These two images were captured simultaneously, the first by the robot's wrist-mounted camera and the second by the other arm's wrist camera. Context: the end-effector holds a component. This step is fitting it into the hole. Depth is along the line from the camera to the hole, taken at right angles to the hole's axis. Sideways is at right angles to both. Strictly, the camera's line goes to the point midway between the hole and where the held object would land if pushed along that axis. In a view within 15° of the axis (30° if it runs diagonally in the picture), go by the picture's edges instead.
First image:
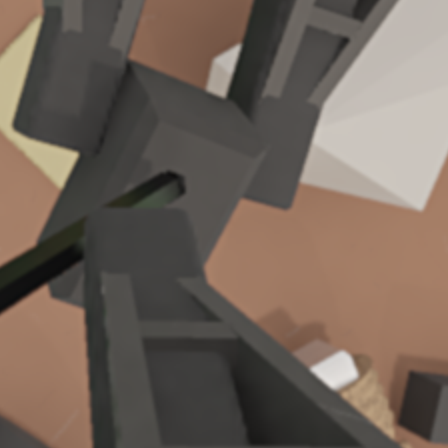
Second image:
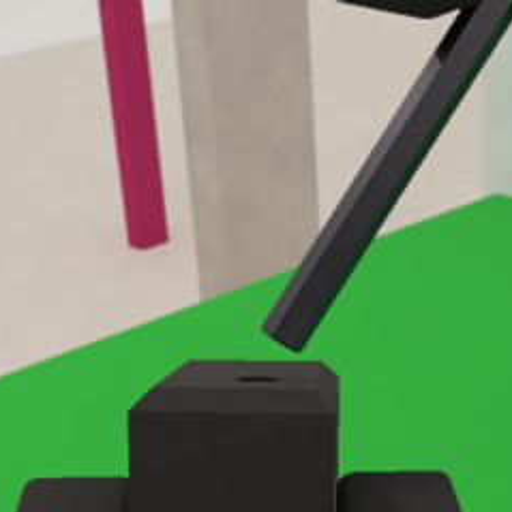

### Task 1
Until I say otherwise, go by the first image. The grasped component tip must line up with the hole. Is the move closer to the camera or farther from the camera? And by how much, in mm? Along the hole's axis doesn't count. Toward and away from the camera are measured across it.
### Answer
farther, 2 mm
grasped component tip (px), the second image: (279, 342)
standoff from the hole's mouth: 3 mm
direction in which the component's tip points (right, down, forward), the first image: [0.37, -0.21, 0.90]
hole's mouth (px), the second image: (259, 379)

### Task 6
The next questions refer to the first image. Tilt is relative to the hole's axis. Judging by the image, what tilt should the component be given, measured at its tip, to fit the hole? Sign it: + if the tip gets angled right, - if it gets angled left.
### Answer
-21°

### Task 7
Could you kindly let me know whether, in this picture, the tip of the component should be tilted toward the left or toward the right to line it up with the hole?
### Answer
The tip should be tilted toward the left.

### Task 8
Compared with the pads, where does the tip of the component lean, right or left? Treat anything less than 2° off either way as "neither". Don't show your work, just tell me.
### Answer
right
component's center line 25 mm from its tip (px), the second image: (468, 44)
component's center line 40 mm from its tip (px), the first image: (4, 287)
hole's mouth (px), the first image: (169, 187)
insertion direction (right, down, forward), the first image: [-0.14, -0.41, 0.90]
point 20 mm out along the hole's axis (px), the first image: (215, 271)
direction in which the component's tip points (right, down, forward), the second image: [-0.53, 0.83, 0.17]
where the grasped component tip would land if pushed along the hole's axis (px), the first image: (159, 177)
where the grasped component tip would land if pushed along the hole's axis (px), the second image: (279, 380)

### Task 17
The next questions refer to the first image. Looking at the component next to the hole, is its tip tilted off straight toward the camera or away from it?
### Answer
Its tip is tilted off away from the camera.

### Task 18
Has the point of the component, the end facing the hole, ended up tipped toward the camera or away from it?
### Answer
Away from it
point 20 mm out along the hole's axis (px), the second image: (261, 103)

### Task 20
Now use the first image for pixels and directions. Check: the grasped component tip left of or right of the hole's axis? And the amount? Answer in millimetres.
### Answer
0 mm

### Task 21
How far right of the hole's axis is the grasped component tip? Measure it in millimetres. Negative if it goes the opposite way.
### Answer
0
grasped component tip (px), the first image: (164, 188)
